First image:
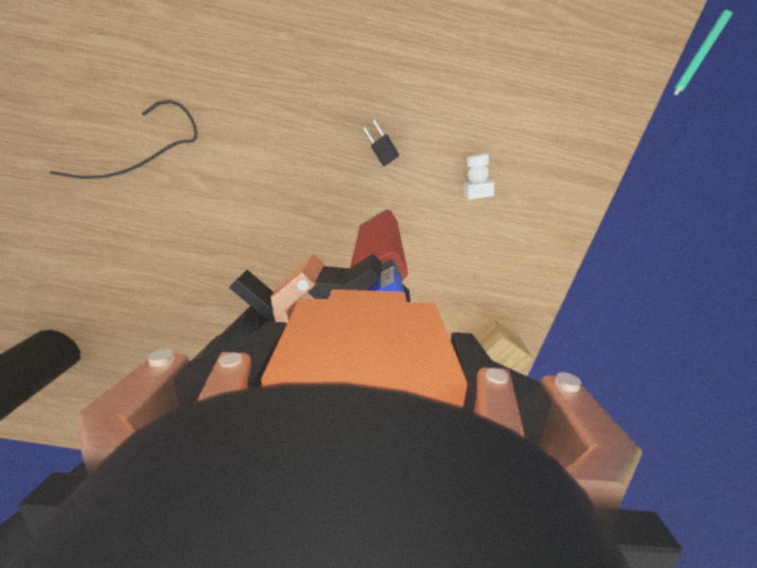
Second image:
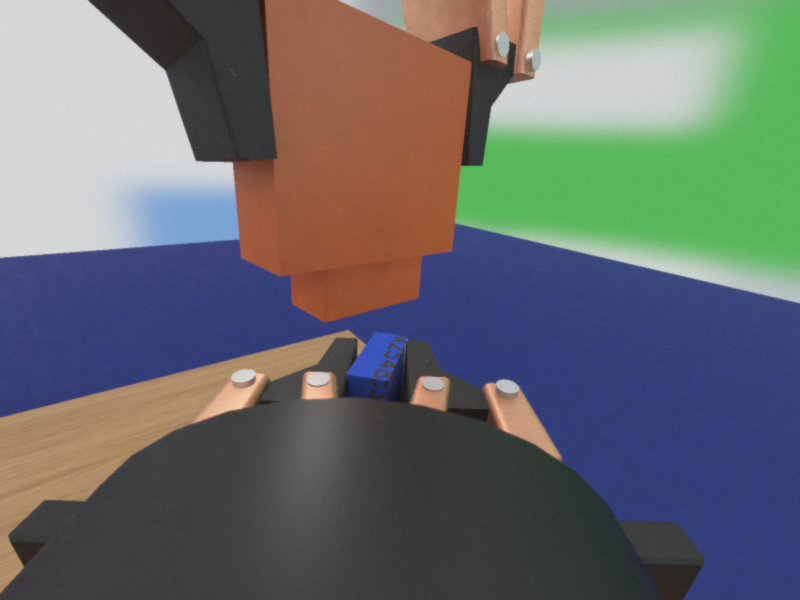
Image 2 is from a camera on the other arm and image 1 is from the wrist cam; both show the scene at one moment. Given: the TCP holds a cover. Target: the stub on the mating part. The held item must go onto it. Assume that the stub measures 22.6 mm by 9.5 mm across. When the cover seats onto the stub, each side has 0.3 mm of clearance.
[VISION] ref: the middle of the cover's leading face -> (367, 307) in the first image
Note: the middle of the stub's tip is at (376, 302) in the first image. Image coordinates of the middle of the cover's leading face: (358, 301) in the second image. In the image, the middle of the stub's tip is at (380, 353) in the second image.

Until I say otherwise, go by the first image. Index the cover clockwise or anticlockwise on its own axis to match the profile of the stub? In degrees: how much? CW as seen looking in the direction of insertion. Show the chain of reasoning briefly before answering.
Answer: Across its leading end, its midline runs from (331, 306) to (403, 308)
Matched to the stub, that would run from (337, 324) to (399, 290)
So it's rolled about 34° clockwise
So: Anticlockwise, 34°
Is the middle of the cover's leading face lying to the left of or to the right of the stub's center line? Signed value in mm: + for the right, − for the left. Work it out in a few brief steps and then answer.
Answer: Leading end at (367, 307), stub at (376, 302)
Gap along the axis ≈ 13.0 mm
Pushed straight on, it lands at (368, 292)
Its miss has a component of 8.5 px to the left
Scale that way ≈ 2.42 px/mm
Offset = 8.5 / 2.42 = 3.5 mm
So: -3.5
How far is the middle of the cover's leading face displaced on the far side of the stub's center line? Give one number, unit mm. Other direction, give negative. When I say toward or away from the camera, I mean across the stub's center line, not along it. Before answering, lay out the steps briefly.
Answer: The first image: leading end at (367, 307), stub at (376, 302)
The second image: leading end at (358, 301), stub at (380, 353)
Let g be the gap along the axis, d the offset away from the first image's camera, and s the offset to the right in the first image
s ≈ -3.5 mm
In the first image it looks 1.8 mm out along the axis: 0.45 g + 0.89 d + 0.03 s = 1.8
In the second image it looks 11.9 mm out along the axis: 0.88 g - 0.36 d + 0.32 s = 11.9
Solving: g = 13.0 mm, d = -4.4 mm
So: -4.4
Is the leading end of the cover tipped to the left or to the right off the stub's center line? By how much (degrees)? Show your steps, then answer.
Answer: Leading end at (367, 307)
30 mm back along its center line: (366, 354)
If it were straight, that would be at (364, 355)
The difference has a component of 2.1 px to the right
At about 3.43 px/mm, that's 2.1 / 3.43 = 0.6 mm
Its tail end leans asin(0.6 / 30) = 1° that way, so its leading end points to the left
So: Left, 1°
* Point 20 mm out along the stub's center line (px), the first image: (376, 328)
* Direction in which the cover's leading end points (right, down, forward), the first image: [-0.02, -0.39, 0.92]
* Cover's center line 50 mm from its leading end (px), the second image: (364, 49)
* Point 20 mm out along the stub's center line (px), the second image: (383, 274)
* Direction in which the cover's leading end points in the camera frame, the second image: [-0.06, 0.95, 0.32]
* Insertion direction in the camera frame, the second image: [-0.05, 0.94, 0.34]
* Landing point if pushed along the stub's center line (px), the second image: (358, 350)
